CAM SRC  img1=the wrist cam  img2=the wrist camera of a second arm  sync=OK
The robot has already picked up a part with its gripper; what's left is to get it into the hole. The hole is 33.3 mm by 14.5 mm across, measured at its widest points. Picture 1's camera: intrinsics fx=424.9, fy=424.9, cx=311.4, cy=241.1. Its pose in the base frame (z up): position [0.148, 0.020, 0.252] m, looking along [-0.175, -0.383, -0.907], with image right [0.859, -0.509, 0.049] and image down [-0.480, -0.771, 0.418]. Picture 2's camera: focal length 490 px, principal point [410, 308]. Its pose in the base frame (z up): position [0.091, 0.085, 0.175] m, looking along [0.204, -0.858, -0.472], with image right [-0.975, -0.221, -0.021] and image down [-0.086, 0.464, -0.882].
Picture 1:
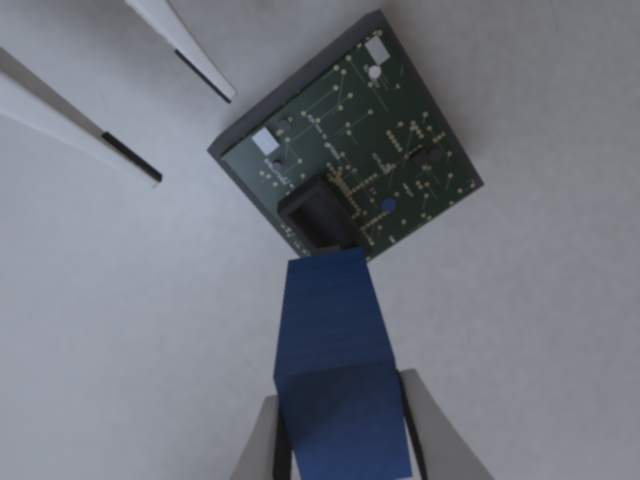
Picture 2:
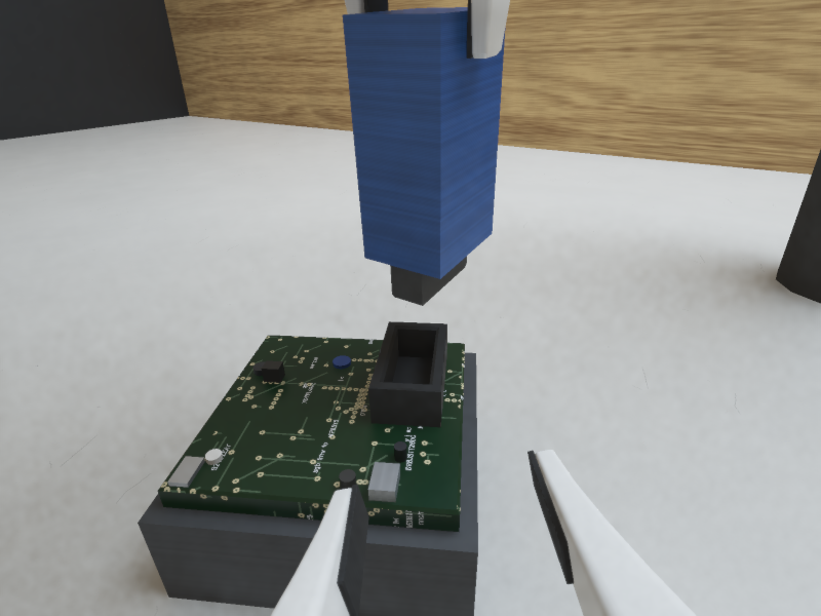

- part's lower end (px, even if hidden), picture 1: [331, 280]
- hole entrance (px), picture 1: [326, 233]
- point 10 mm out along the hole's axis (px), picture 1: [328, 243]
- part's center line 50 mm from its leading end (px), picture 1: [339, 356]
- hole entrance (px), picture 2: [411, 352]
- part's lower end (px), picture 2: [431, 281]
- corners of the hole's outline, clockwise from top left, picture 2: [397, 326], [436, 328], [429, 382], [383, 380]
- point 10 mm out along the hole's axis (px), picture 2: [411, 326]
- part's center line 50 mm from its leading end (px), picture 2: [429, 125]
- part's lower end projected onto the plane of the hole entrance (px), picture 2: [431, 339]
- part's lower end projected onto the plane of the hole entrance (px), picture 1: [327, 255]
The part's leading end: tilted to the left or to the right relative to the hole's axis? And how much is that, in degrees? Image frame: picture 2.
right, 1 degree
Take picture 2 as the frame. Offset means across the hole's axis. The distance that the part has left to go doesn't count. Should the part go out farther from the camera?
No
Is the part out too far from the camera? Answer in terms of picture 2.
Yes
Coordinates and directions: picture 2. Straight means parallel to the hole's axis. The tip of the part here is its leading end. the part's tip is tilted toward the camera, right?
no
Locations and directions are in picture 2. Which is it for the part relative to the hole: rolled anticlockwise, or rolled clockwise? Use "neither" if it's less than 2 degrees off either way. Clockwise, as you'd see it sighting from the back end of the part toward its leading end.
clockwise
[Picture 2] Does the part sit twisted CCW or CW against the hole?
It sits twisted 26° CW.
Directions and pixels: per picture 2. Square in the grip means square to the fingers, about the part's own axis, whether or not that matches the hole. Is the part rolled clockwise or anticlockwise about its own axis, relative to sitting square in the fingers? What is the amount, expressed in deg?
clockwise, 2 degrees
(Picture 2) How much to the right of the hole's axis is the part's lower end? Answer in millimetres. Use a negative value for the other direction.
+7
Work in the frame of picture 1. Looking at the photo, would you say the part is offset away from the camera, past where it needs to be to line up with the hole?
Yes
